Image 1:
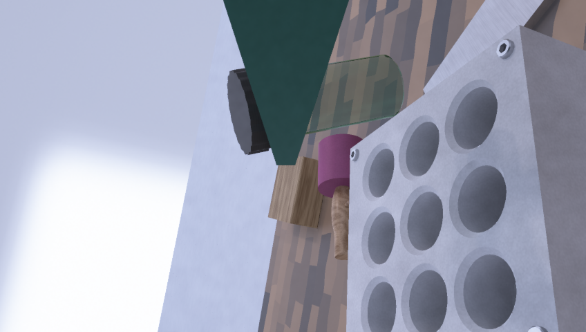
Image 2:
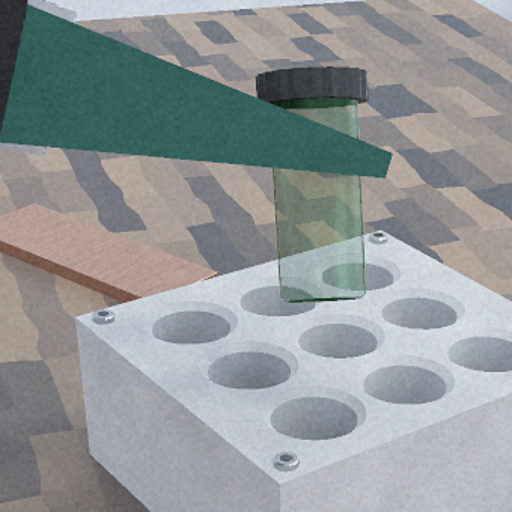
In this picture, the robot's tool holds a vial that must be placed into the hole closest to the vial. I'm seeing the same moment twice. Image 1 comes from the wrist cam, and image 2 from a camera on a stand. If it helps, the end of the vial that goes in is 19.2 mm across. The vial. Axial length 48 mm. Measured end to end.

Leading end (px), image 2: (323, 299)
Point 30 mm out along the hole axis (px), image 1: (390, 92)
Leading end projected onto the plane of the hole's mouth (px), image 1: (468, 109)

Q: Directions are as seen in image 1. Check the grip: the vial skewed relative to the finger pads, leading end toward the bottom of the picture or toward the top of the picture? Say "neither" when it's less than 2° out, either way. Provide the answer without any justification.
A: Up
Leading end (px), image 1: (389, 85)

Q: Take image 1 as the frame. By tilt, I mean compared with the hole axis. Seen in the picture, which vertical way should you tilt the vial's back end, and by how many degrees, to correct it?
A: Up, 24°

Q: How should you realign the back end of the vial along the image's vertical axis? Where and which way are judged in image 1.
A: Tilt it up
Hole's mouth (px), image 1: (469, 116)

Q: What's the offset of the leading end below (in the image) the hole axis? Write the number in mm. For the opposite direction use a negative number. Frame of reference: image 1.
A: -2
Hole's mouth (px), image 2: (314, 412)
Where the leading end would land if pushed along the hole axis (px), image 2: (321, 416)
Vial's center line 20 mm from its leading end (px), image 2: (318, 207)
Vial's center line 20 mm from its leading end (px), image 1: (329, 96)

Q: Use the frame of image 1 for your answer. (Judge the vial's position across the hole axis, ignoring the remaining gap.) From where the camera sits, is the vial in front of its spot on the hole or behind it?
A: behind

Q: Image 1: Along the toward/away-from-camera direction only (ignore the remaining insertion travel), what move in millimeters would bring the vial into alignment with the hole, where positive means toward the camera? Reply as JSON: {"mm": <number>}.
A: {"mm": 2}
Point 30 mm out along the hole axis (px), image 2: (315, 296)
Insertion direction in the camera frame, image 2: [-0.03, 0.82, 0.58]

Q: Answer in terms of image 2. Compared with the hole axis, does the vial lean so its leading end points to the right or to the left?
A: Right

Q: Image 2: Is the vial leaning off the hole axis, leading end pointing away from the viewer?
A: No

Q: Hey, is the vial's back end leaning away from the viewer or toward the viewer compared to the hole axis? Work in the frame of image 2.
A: Away
